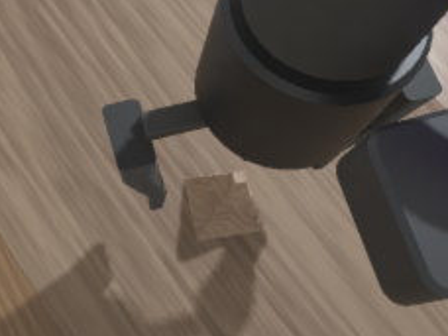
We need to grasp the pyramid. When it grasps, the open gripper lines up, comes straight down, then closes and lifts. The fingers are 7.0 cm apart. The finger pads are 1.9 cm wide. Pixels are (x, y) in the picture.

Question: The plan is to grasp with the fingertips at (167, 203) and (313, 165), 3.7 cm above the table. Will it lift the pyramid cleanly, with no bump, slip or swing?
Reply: Yes
